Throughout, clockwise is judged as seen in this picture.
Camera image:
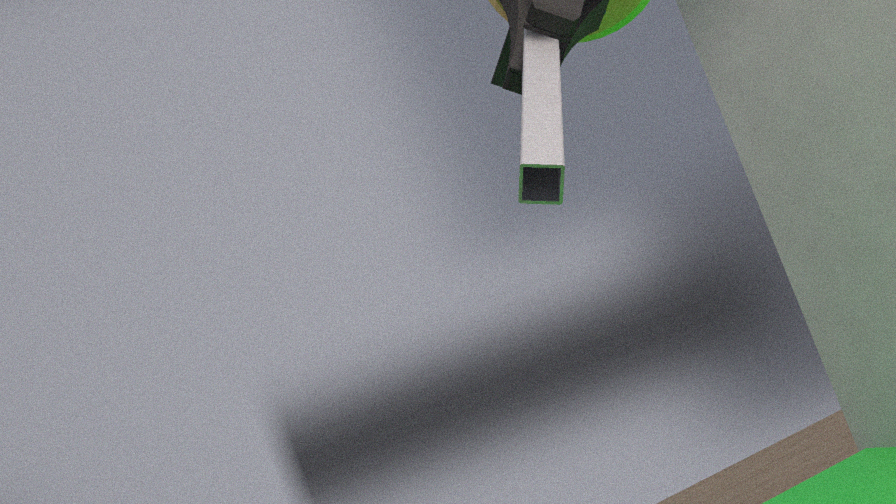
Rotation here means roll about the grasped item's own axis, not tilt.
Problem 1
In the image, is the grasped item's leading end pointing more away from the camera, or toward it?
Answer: Toward

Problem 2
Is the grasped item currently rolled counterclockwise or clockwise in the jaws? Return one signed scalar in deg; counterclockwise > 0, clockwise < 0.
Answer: 16

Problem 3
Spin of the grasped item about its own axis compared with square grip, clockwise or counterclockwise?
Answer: Counterclockwise
